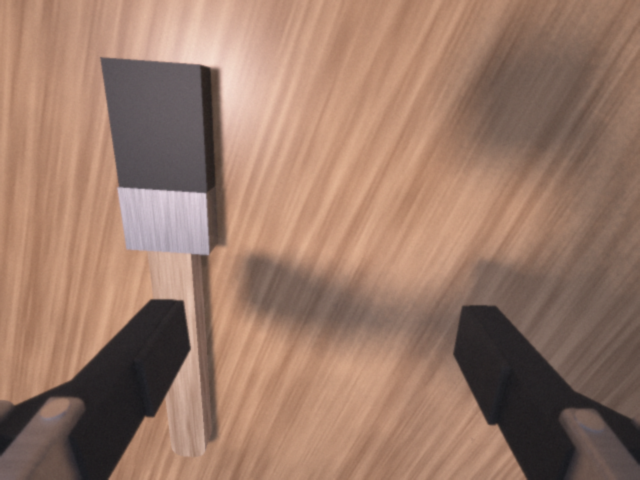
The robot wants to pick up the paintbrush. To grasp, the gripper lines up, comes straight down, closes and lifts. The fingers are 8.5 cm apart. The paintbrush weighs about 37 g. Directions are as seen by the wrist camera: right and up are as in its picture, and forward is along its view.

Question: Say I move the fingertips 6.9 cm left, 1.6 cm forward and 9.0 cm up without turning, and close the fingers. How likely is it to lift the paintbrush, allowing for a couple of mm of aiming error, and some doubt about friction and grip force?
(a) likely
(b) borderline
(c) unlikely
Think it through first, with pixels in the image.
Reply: Open fingertips: (14, 66) and (249, 69)
Their height above the table: 0.5 cm
Way in: clear.
The fingers overlap it by 0.7 cm from their tips.
Width at the pads: 3.3 cm
Once gripped, the pads press on it head-on.
Weight: about 37 g
Center of mass: (176, 268), 7.8 cm horizontally from the middle of where it's gripped
The pads can hold that.
Answer: a

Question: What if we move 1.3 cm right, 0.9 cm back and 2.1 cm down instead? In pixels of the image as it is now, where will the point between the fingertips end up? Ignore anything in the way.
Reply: (366, 408)

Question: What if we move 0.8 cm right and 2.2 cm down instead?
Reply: (347, 397)
